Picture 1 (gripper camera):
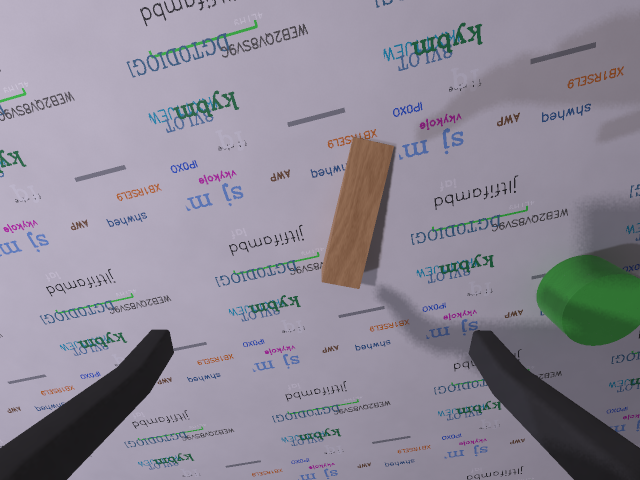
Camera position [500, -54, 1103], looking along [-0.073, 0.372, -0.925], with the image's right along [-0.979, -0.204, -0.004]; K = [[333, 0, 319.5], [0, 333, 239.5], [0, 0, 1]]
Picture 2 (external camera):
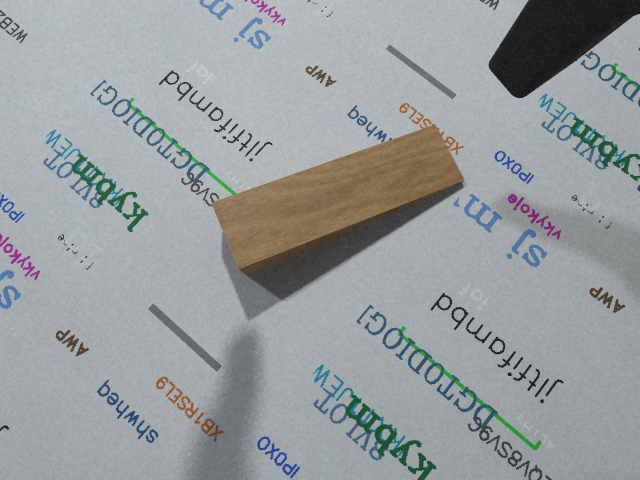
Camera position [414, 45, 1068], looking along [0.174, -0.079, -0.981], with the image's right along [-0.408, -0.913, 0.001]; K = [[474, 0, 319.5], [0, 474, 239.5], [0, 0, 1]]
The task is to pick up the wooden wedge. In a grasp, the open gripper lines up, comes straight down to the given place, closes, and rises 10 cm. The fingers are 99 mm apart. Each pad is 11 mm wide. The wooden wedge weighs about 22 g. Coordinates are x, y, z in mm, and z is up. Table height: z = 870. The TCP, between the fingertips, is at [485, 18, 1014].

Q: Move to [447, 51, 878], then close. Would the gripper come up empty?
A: No
